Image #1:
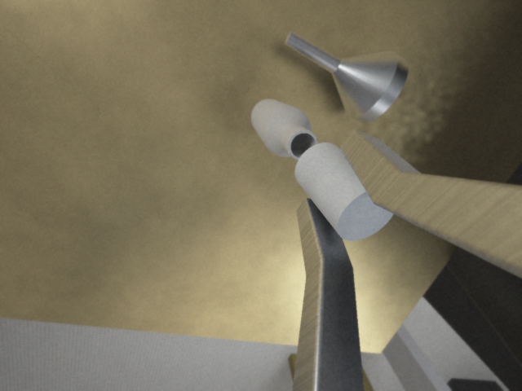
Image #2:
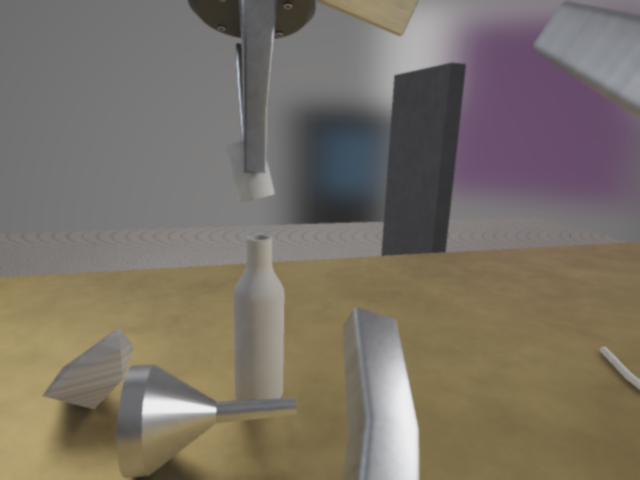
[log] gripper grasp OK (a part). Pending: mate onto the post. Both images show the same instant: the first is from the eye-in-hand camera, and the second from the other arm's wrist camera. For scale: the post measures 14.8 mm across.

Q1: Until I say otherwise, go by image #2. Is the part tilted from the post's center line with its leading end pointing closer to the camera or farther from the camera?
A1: closer
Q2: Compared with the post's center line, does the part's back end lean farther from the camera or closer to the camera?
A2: farther
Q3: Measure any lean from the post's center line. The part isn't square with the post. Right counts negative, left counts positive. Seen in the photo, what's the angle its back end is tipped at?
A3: 14°
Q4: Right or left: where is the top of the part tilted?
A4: left
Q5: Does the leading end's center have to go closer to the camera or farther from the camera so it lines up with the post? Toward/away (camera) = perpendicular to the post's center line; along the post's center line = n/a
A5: closer
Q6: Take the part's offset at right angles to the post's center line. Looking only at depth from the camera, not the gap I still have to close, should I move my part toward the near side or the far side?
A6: Toward the near side.
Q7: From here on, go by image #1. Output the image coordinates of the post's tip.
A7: [303, 145]
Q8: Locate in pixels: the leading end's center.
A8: [318, 166]
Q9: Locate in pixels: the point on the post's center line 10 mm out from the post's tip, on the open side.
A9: [309, 151]
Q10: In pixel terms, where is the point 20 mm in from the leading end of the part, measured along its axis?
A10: [346, 194]
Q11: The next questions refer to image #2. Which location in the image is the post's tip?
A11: [259, 237]
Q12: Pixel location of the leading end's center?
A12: [256, 197]
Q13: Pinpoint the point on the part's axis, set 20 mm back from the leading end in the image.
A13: [248, 162]
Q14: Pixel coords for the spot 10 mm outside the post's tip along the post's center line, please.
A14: [259, 220]
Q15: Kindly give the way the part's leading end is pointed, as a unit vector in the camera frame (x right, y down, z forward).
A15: [0.21, 0.96, 0.18]
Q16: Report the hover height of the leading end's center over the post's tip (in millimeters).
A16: 23
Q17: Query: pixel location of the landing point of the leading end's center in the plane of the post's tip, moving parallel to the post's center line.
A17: [256, 236]
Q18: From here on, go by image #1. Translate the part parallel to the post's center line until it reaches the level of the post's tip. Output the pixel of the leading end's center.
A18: [302, 152]
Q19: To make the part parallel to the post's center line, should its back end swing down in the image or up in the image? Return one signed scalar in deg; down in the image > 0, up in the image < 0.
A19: -11
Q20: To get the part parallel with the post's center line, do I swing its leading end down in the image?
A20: yes
